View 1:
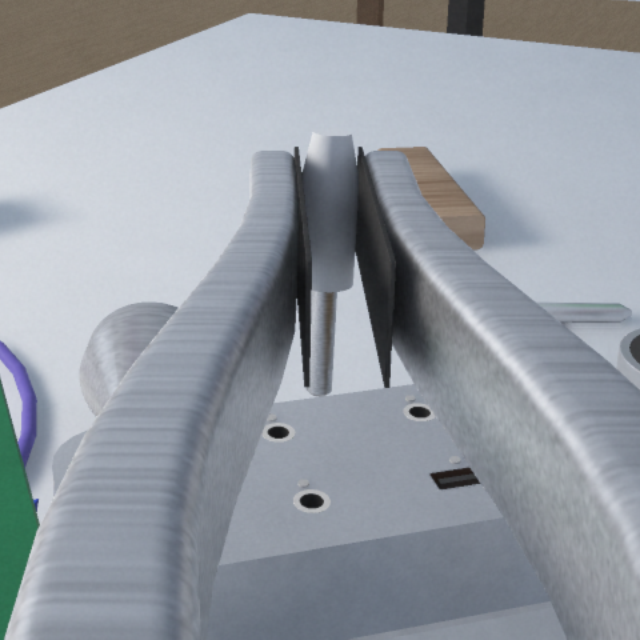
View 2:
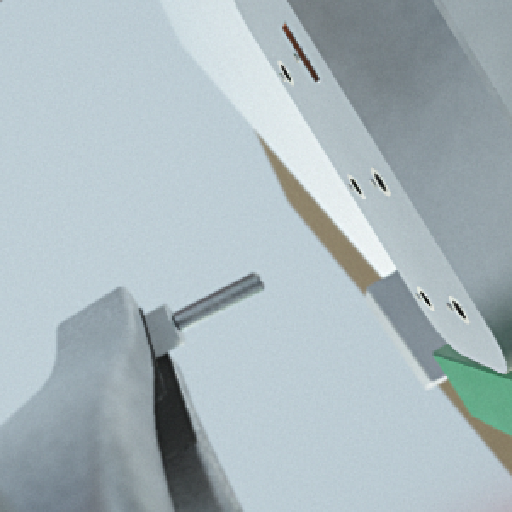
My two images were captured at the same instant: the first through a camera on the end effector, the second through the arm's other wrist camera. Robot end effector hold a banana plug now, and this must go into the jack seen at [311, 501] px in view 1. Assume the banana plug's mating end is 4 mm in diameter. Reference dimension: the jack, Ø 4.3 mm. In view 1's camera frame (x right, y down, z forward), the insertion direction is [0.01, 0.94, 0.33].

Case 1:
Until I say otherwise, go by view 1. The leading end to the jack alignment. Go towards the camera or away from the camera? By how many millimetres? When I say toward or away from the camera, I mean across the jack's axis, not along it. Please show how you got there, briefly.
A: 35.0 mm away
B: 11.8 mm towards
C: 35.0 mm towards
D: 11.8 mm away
View 1: leading end at (318, 392), jack at (311, 501)
View 2: leading end at (261, 279), jack at (380, 181)
Let g be the gap along the axis, d the offset away from view 1's camera, and s the offset to the right in view 1
s ≈ 0.7 mm
In view 1 it looks 16.0 mm out along the axis: 0.8 g + 0.6 d = 16.0
In view 2 it looks 26.0 mm out along the axis: 0.98 g + 0.19 d - 0.08 s = 26.0
Solving: g = 28.9 mm, d = -11.8 mm
Answer: D
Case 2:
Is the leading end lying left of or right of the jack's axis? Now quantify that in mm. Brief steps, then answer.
Leading end at (318, 392), jack at (311, 501)
Gap along the axis ≈ 29.0 mm
Pushed straight in, it lands at (315, 547)
Its miss has a component of 4.4 px right
Scale that way ≈ 5.95 px/mm
Offset = 4.4 / 5.95 = 0.7 mm
Answer: 0.7 mm right
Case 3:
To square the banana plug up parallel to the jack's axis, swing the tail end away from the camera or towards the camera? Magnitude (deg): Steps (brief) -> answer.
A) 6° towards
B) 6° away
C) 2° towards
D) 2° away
Leading end at (318, 392)
30 mm back along its center line: (328, 205)
If it were straight, that would be at (322, 212)
The difference has a component of 8.5 px away from the camera
At about 2.54 px/mm, that's 8.5 / 2.54 = 3.3 mm
Its tail end leans asin(3.3 / 30) = 6° that way, so its leading end points towards the camera
Answer: A
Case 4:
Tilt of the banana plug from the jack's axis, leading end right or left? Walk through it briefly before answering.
Leading end at (318, 392)
30 mm back along its center line: (328, 205)
If it were straight, that would be at (322, 212)
The difference has a component of 5.7 px right
At about 6.85 px/mm, that's 5.7 / 6.85 = 0.8 mm
Its tail end leans asin(0.8 / 30) = 2° that way, so its leading end points left
Answer: Left
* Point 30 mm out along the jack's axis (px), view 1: (315, 348)
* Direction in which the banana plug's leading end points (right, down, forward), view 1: [-0.03, 0.97, 0.23]
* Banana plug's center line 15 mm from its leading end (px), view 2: (189, 316)
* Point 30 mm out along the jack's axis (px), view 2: (243, 265)
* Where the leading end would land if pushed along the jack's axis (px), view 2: (405, 193)
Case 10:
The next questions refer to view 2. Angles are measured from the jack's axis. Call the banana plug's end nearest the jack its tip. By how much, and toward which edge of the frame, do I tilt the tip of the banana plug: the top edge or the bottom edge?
4° toward the top edge
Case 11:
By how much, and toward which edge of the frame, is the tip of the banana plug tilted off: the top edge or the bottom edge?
4° toward the bottom edge
